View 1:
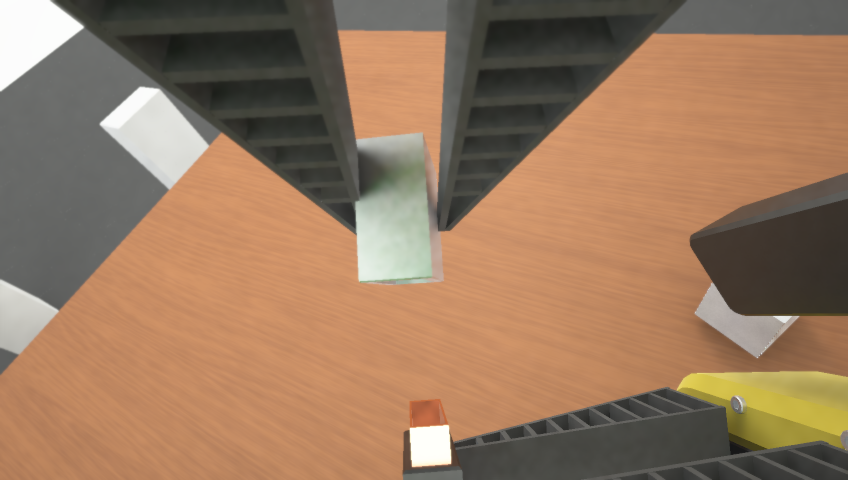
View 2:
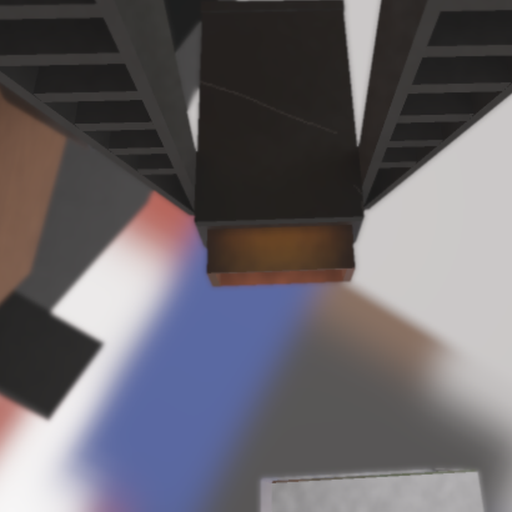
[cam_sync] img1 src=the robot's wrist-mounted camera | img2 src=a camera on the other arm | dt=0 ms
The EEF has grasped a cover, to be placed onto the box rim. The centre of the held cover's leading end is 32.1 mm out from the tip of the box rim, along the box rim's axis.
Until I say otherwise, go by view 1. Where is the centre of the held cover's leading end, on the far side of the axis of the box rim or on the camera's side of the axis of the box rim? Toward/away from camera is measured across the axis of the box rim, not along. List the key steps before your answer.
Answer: View 1: leading end at (407, 282), box rim at (426, 411)
View 2: leading end at (364, 473), box rim at (281, 277)
Let g be the gap along the axis, d the offset away from view 1's camera, and s the offset to the right in view 1
s ≈ -2.8 mm
In view 1 it looks 28.2 mm out along the axis: 0.97 g + 0.24 d = 28.2
In view 2 it looks 12.2 mm across the axis (right is positive): -1.0 d + 0.02 s = 12.2
Solving: g = 32.1 mm, d = -12.3 mm
So: Camera's side
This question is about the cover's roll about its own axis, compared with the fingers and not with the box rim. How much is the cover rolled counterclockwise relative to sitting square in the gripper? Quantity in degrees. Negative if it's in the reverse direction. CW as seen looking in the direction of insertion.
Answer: -9
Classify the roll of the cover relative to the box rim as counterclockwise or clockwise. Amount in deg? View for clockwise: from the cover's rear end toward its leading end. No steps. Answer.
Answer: Clockwise, 9 degrees
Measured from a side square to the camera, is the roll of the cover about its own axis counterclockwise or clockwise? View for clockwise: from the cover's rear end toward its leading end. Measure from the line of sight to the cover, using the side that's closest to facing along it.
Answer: Clockwise
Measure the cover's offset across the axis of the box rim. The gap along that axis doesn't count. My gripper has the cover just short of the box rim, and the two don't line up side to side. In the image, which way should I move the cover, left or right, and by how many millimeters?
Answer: Right, 2.8 mm
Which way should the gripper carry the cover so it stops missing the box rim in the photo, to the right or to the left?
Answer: It should carry it to the right.
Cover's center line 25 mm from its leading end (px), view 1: (401, 177)
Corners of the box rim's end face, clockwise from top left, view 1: (409, 401), (440, 398), (448, 425), (409, 428)
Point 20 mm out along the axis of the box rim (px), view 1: (421, 330)
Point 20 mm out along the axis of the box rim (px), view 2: (285, 395)
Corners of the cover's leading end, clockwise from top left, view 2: (260, 477), (439, 468), (477, 469), (271, 480)
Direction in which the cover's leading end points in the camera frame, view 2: [-0.04, -0.91, 0.41]
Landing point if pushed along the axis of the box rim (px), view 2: (348, 280)
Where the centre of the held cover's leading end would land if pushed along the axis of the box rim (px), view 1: (415, 426)
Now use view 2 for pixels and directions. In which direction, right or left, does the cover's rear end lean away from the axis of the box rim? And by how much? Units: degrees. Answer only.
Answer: 0 degrees
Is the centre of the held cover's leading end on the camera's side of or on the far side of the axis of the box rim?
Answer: Far side
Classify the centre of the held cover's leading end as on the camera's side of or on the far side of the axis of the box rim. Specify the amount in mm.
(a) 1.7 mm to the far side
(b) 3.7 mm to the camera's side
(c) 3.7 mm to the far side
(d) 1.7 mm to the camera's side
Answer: c
